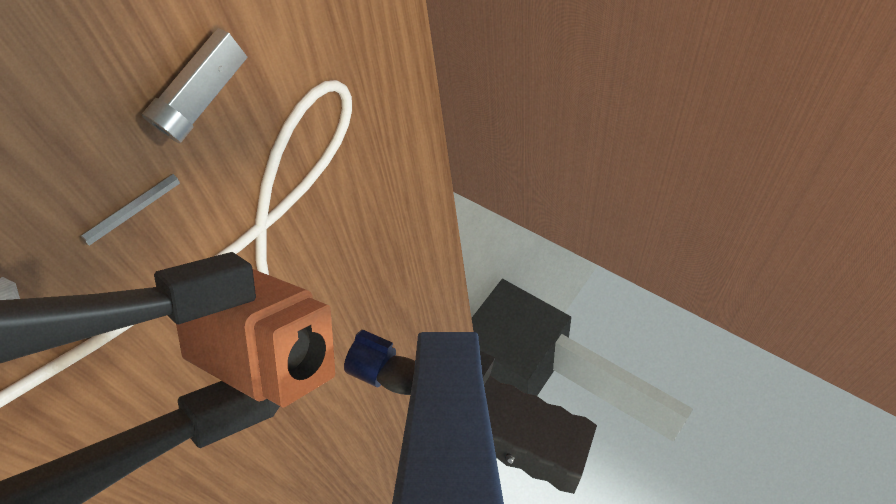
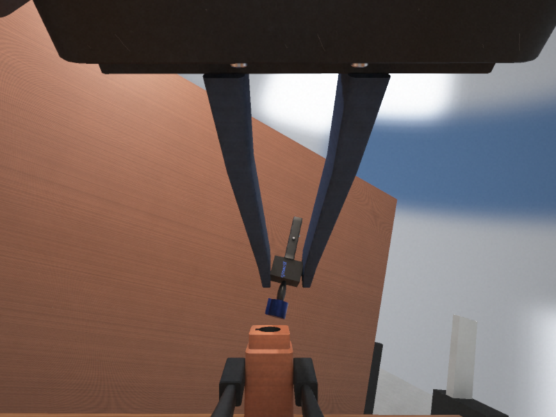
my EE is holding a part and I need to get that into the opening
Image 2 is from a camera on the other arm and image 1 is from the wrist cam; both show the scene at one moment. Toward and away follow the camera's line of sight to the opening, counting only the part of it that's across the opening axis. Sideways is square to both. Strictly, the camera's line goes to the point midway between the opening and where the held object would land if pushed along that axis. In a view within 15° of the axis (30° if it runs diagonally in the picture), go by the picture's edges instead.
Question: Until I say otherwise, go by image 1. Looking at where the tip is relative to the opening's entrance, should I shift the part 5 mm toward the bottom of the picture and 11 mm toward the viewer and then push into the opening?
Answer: Not yet. Swing the part's back end 20 degrees toward the viewer, pivoting on its tip. Then make that move, and guide it straight in.
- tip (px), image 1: (354, 353)
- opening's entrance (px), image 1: (307, 356)
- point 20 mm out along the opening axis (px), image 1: (367, 384)
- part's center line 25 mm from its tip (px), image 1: (443, 393)
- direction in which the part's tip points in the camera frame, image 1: [-0.90, -0.35, 0.24]
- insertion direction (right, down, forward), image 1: [-0.80, -0.23, 0.56]
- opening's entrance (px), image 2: (269, 329)
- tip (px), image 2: (276, 317)
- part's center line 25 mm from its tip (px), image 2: (285, 274)
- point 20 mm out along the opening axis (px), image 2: (269, 290)
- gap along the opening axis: 4 mm
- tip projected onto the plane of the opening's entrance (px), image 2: (276, 323)
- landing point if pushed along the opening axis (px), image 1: (344, 348)
